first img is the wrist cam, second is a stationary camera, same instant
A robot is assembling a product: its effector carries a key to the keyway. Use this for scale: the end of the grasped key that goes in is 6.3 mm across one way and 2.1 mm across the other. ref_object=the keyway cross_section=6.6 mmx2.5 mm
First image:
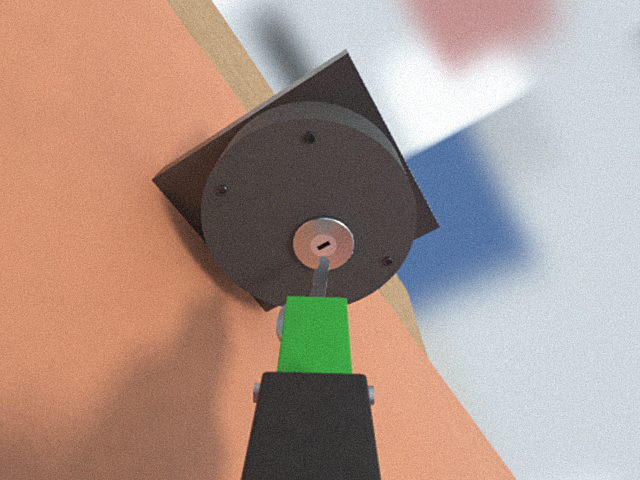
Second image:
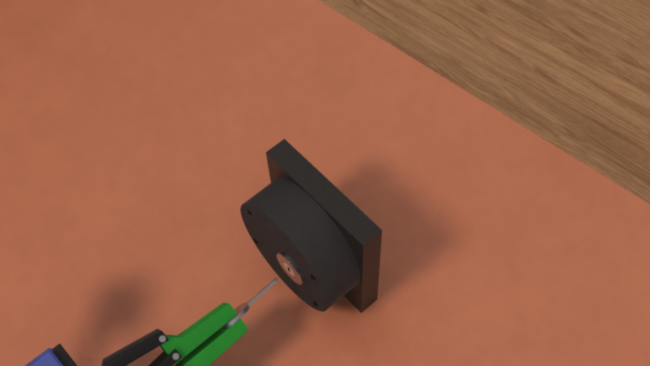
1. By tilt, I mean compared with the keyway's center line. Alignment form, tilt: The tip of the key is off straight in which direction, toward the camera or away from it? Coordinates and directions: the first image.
The tip is off straight by 3° toward the camera.
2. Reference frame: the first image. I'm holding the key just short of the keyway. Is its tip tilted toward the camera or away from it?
Toward the camera.
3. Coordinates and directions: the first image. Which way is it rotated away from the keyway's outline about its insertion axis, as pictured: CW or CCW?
CW
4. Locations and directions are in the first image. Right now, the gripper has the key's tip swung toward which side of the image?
Right
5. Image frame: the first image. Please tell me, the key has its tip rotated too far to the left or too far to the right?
Too far to the right.
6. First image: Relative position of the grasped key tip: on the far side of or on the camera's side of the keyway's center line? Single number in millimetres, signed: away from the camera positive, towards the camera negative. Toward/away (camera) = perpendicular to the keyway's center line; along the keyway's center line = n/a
0
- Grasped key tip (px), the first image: (323, 257)
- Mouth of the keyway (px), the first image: (323, 245)
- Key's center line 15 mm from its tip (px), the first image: (319, 278)
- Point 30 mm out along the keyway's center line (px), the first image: (323, 283)
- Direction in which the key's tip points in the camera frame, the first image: [0.10, -0.55, 0.83]
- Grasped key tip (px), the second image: (277, 278)
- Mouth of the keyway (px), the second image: (288, 269)
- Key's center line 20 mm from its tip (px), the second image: (256, 296)
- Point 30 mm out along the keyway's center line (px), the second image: (256, 295)
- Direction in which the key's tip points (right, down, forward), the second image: [0.74, -0.63, 0.23]
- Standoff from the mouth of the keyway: 11 mm
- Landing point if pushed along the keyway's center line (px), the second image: (288, 269)
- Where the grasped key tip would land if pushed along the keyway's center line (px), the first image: (323, 245)
